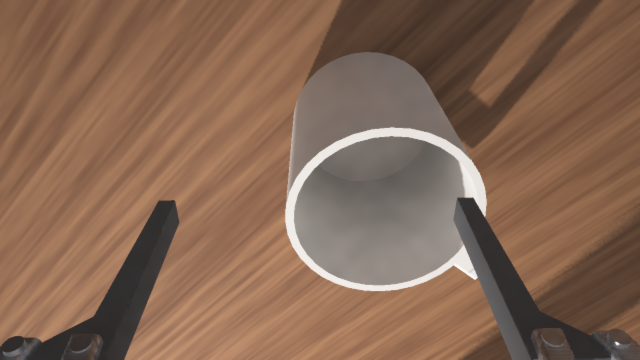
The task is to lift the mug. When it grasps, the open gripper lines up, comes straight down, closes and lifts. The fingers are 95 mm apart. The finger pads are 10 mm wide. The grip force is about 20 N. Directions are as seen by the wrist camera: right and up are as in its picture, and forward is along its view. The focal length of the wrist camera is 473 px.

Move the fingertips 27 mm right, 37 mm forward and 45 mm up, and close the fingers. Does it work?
No.
